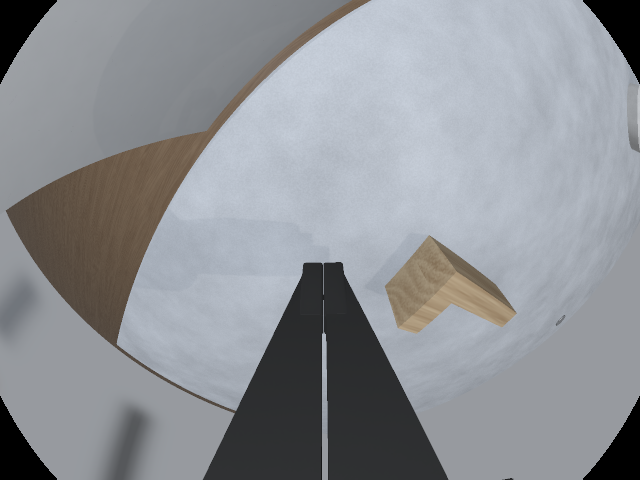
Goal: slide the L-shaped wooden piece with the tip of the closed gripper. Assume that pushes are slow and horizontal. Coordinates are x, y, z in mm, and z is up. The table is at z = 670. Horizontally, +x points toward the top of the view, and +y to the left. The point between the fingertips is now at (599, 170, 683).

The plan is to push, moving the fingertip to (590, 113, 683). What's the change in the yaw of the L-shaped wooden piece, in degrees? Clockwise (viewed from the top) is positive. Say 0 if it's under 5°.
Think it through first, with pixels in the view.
The push goes from (323, 272) to (424, 282).
In the view, it goes mostly right.
The center of mass is at (462, 289).
The push's line passes through the center of mass.
Pushing right, through the center of mass, slides it with almost no turn.
Answer: 0

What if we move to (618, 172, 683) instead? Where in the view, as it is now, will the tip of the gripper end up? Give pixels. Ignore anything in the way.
(318, 239)

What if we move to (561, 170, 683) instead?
(322, 320)

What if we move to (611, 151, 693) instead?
(367, 265)

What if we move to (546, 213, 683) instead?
(258, 332)

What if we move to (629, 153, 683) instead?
(362, 217)

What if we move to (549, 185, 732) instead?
(294, 403)
